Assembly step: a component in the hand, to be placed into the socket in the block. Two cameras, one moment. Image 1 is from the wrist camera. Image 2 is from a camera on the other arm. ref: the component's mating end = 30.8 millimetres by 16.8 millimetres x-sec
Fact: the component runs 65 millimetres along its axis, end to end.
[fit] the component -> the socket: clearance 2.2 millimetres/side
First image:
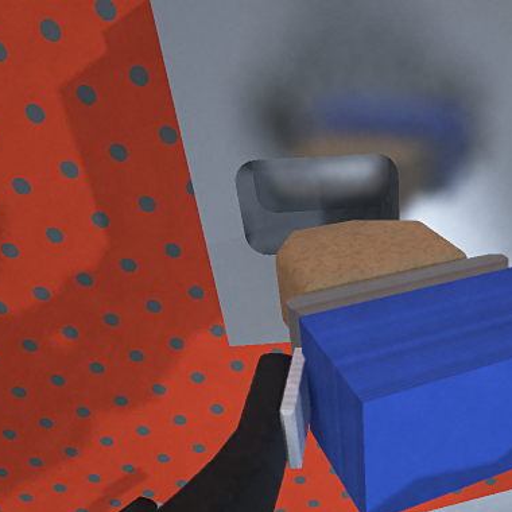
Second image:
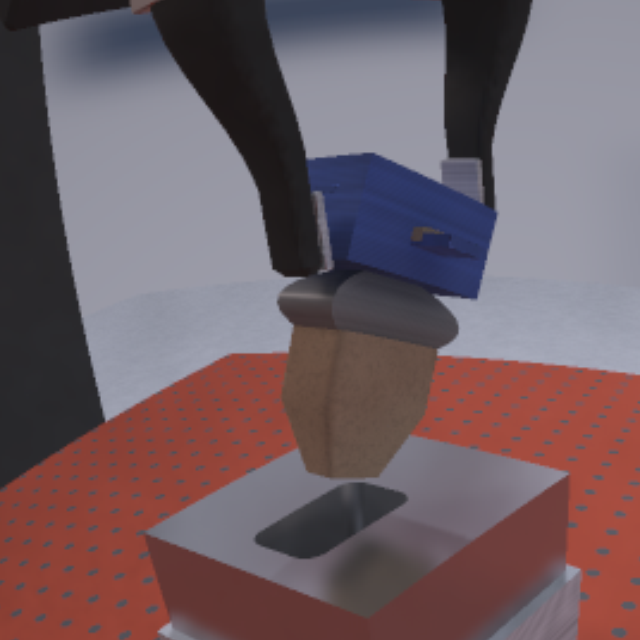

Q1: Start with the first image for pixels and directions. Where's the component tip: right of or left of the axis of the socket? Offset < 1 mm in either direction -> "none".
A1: Right

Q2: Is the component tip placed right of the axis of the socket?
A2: Yes

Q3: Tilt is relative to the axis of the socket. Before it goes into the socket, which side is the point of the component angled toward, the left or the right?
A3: It's angled toward the left.

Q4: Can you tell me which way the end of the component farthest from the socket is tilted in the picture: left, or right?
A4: Right

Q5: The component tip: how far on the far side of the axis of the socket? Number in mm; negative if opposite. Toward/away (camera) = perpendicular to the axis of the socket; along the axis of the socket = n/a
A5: 4

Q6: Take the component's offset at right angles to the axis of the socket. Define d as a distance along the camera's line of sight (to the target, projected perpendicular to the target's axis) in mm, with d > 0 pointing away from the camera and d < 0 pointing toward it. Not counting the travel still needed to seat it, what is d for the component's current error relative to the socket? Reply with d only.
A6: 4

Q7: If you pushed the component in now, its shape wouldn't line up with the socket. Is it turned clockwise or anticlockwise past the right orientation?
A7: It's turned clockwise past it.
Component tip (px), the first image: (325, 244)
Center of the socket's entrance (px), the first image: (320, 206)
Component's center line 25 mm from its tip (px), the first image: (376, 295)
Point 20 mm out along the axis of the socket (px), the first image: (319, 242)
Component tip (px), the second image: (342, 474)
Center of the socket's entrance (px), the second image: (332, 516)
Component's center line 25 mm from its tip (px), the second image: (363, 361)
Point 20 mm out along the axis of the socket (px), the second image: (321, 435)
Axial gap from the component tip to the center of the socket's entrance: 11 mm
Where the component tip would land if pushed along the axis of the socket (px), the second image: (348, 519)
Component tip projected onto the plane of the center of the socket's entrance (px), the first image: (325, 225)

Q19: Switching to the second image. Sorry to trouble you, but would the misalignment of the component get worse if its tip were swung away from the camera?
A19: No

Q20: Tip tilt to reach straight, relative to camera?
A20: 14° away from the camera.

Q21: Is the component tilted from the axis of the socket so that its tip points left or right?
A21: Left

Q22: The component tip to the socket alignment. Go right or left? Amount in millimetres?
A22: 4 mm left
